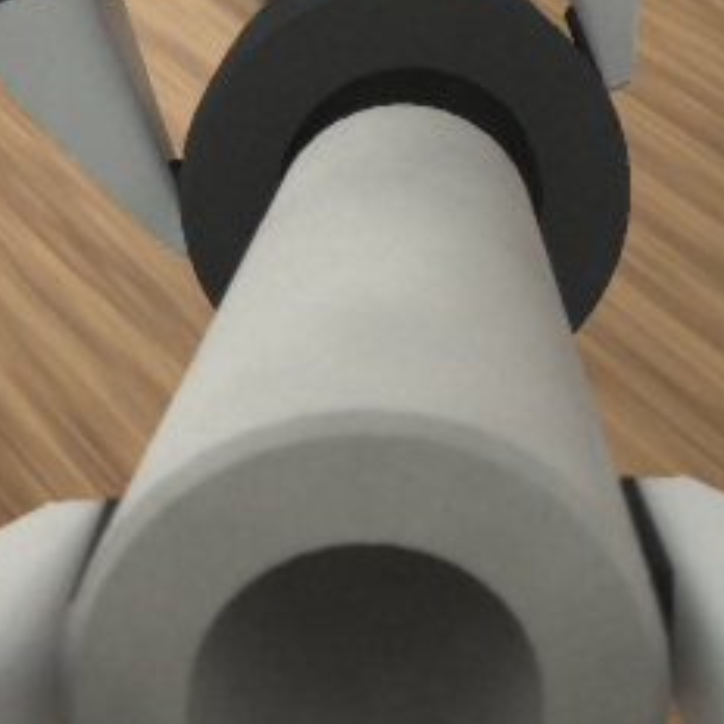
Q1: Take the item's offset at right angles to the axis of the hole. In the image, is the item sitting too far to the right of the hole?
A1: No
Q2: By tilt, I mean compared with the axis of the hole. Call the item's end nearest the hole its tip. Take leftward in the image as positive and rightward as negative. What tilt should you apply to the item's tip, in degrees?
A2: 3°
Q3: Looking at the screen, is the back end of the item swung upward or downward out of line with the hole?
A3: upward
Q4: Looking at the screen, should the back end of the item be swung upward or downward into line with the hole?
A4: downward
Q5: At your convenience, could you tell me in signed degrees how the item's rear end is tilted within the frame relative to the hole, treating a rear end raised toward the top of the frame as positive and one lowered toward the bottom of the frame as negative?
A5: +2°
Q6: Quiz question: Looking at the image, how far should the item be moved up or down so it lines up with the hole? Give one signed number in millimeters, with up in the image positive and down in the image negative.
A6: +3 mm
